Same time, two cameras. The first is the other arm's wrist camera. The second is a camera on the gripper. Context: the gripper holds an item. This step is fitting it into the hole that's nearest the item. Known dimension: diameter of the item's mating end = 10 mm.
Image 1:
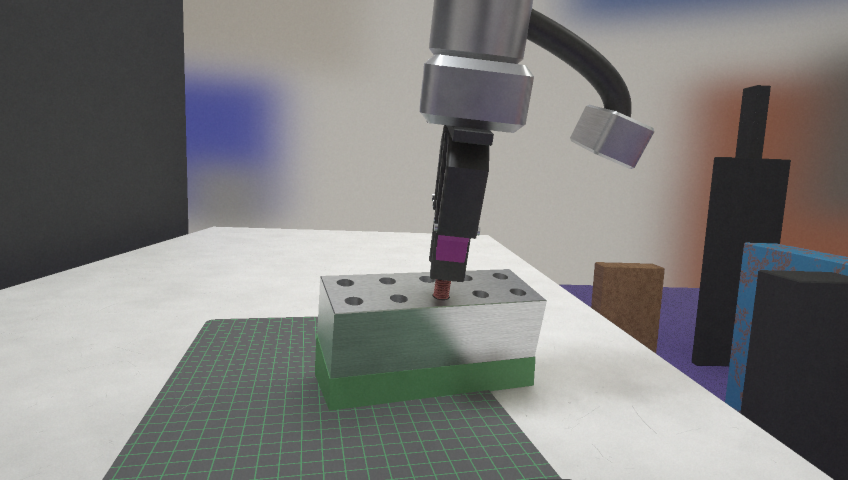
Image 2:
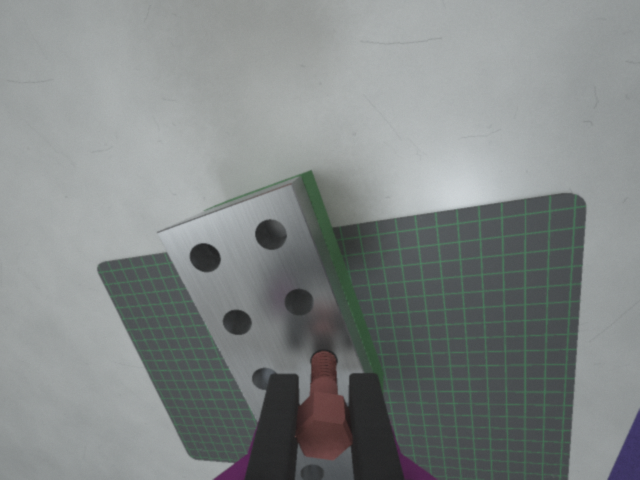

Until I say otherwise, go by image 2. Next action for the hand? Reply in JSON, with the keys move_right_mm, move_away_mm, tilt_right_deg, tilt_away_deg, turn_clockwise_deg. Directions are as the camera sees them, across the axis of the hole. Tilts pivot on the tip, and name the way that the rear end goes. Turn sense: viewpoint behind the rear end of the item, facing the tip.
{"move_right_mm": 0.1, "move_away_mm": 0.0, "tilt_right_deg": 0, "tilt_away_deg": 0, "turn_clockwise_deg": 0}
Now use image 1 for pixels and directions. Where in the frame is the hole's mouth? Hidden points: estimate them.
(441, 296)
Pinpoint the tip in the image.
(441, 295)
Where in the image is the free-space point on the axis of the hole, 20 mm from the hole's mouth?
(445, 266)
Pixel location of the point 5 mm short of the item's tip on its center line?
(442, 288)
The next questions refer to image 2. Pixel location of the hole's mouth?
(324, 361)
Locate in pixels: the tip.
(323, 361)
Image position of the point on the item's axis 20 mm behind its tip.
(324, 403)
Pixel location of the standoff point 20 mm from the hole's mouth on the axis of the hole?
(324, 403)
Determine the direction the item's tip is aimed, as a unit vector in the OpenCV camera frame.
[0.00, -0.27, 0.96]
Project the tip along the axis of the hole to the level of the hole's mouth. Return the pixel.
(323, 361)
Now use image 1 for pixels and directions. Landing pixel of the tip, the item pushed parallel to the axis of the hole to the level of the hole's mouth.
(441, 296)
